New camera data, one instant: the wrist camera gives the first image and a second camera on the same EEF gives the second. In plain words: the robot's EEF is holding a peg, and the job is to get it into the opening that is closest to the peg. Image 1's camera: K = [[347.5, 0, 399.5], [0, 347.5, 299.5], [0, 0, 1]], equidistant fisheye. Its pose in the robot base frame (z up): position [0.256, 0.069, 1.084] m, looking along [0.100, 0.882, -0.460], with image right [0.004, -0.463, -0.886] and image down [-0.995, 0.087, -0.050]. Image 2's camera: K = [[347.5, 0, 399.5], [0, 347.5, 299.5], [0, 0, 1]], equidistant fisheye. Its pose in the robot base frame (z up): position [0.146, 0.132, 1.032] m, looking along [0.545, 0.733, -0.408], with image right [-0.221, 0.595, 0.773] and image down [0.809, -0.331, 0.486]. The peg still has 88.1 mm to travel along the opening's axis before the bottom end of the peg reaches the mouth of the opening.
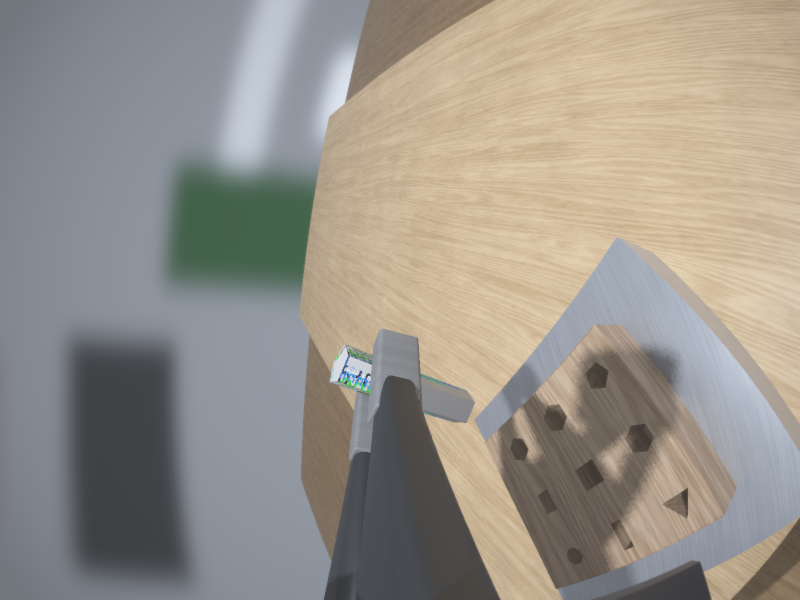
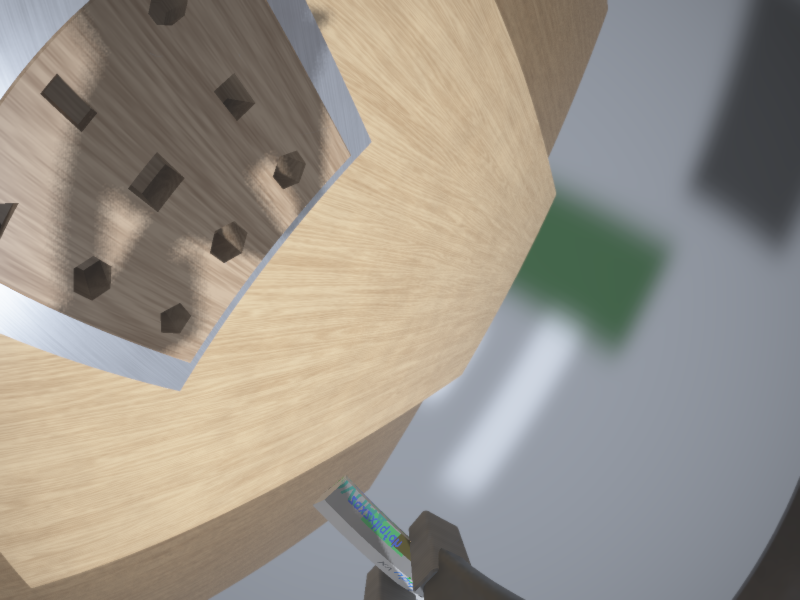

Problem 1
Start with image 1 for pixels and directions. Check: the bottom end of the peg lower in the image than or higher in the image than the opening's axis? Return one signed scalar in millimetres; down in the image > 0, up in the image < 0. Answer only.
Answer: 2.2
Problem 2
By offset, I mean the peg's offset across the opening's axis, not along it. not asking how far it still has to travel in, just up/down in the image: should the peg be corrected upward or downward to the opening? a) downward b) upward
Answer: b
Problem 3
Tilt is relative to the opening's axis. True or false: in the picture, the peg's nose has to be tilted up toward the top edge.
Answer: True
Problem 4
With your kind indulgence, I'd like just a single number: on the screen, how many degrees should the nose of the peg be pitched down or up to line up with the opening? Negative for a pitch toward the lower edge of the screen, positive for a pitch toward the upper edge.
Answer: +21°
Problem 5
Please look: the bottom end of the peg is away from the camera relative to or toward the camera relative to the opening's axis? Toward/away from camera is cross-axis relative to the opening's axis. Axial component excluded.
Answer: away
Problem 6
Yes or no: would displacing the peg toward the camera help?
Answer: Yes
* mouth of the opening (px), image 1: (597, 376)
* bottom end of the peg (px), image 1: (462, 407)
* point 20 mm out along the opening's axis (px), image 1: (576, 381)
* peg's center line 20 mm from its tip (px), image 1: (414, 392)
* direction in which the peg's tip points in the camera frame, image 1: [0.85, 0.40, 0.35]
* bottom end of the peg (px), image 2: (331, 489)
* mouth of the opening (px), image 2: (174, 319)
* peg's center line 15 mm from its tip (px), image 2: (371, 529)
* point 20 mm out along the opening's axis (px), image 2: (195, 349)
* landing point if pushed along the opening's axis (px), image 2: (175, 313)
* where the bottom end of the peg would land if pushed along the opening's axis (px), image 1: (595, 381)
